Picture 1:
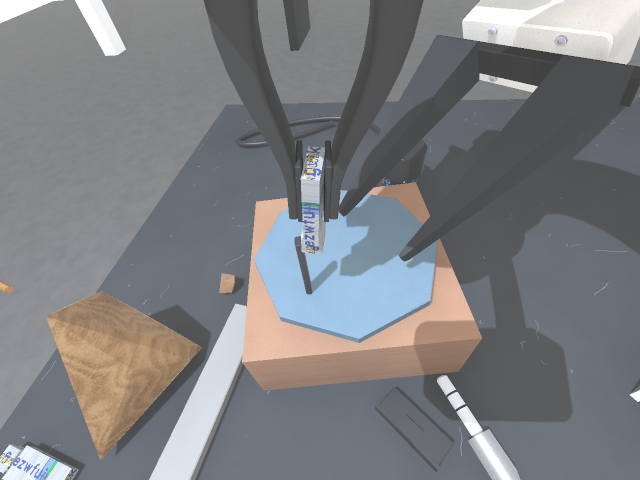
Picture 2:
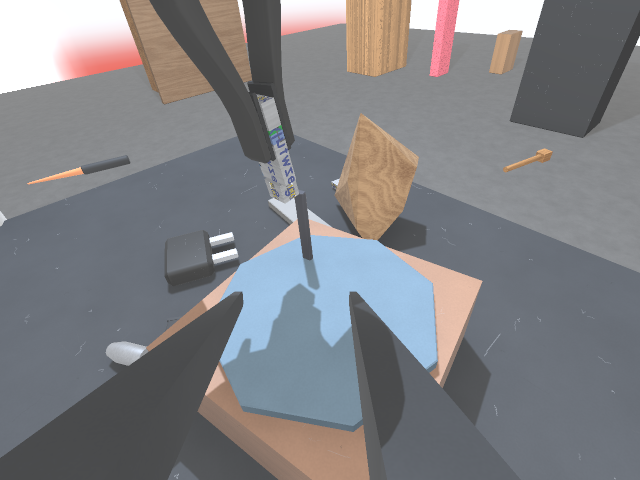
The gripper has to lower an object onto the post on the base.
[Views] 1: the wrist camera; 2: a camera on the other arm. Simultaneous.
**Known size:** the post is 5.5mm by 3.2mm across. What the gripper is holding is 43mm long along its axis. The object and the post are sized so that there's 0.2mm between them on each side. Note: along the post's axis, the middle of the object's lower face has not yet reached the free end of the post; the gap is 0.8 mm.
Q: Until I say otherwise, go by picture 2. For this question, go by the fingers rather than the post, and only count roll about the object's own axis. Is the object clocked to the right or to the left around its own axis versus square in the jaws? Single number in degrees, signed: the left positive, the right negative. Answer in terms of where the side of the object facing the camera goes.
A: 7.5
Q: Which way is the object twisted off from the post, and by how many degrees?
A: Clockwise, 11.2°
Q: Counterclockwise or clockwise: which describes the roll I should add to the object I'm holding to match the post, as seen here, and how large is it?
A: Counterclockwise, 11.2°.
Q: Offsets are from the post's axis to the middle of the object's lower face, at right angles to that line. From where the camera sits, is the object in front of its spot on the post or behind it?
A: in front
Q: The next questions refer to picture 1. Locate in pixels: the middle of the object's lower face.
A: [313, 243]
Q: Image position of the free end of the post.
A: [298, 240]
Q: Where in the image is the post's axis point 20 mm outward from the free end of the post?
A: [290, 207]
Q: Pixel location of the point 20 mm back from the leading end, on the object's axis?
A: [313, 211]
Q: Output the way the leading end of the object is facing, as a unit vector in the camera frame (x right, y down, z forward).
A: [0.00, 0.61, 0.80]
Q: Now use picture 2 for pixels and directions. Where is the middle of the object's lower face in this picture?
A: [284, 195]
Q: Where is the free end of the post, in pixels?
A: [299, 191]
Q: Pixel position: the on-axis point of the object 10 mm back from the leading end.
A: [278, 176]
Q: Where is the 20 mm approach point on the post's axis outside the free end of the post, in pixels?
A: [294, 150]
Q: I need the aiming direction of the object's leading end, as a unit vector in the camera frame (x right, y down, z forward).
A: [0.17, 0.73, 0.66]
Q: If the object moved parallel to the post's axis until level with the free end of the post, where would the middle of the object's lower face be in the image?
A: [285, 196]
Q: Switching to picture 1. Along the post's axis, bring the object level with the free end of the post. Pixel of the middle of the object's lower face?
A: [313, 244]
